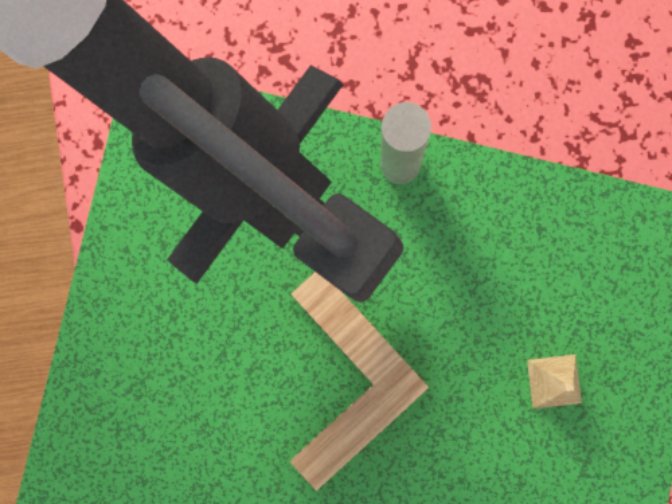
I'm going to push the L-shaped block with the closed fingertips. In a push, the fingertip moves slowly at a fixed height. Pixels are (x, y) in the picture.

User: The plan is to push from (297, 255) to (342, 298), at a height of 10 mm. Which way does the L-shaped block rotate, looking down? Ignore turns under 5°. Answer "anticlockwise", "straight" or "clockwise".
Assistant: clockwise
